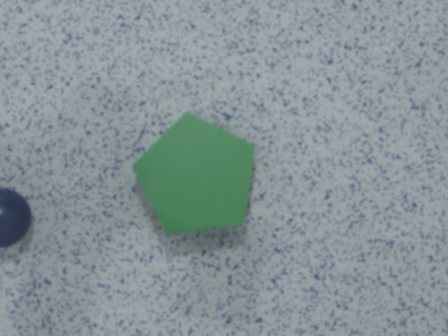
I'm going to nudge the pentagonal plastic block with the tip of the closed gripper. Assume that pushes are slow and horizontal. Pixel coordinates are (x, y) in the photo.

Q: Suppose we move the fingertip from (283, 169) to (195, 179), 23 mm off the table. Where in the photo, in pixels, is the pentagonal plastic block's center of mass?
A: (197, 177)

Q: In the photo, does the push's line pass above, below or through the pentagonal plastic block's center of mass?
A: Through it

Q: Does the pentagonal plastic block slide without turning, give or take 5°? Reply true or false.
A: true
